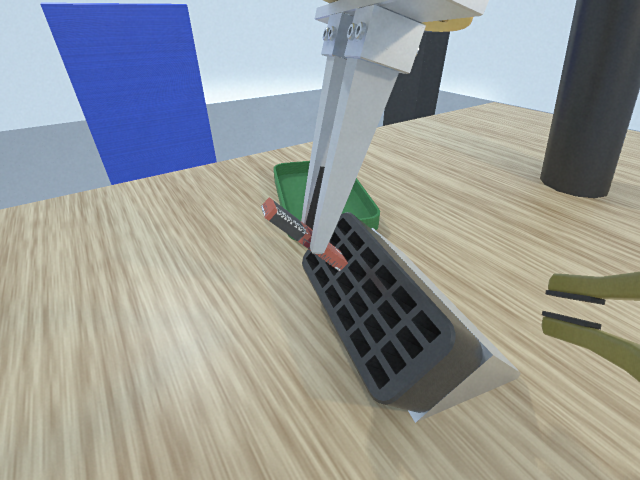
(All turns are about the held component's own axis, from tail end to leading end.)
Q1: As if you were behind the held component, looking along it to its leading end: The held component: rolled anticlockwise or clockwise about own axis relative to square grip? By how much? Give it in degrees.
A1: 0°
